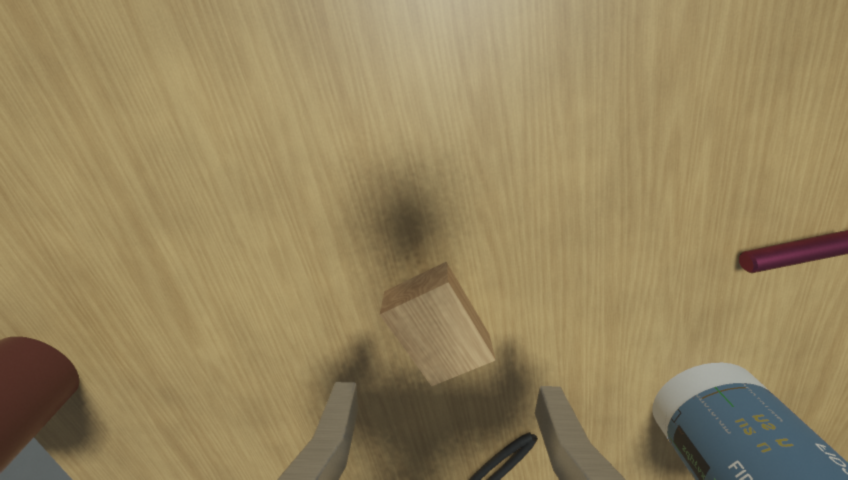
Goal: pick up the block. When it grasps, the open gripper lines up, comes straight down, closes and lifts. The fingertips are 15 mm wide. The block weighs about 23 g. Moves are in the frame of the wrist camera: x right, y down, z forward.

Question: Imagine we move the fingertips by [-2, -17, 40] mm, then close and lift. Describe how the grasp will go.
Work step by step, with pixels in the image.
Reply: Open fingertips: [368, 329] and [508, 331]
Their height above the table: 13 mm
Way in: clear.
The fingers overlap it by 7 mm from their tips.
Width at the pads: 46 mm
Once gripped, the pads press on it about 15° from head-on.
Weight: about 23 g
Center of mass: [438, 325], 1 mm horizontally from the middle of where it's gripped
The pads can hold that.
Answer: It's held firmly, and lifts cleanly.

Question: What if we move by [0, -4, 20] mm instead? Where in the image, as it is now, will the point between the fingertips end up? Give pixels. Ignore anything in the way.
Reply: [444, 370]

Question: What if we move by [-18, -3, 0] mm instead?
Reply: [399, 391]

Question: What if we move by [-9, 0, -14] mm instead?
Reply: [424, 416]

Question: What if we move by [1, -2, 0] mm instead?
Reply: [449, 393]

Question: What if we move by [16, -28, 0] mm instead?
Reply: [489, 325]

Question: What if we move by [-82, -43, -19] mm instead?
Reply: [206, 296]
